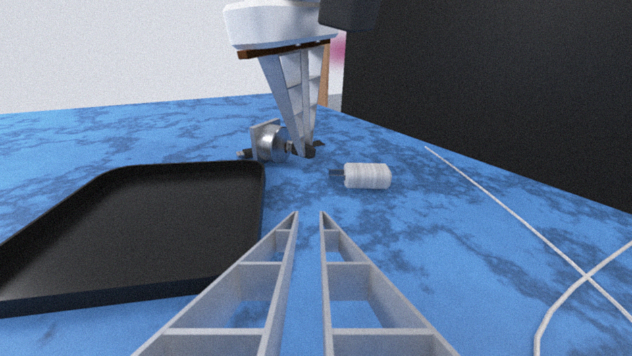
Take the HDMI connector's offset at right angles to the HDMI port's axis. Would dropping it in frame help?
Yes
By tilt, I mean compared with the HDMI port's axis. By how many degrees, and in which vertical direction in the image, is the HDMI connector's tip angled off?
3° up
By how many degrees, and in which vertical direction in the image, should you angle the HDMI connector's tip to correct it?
3° down
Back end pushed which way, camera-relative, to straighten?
Toward the camera.
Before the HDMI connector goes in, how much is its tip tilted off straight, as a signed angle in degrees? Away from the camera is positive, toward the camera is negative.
-8°
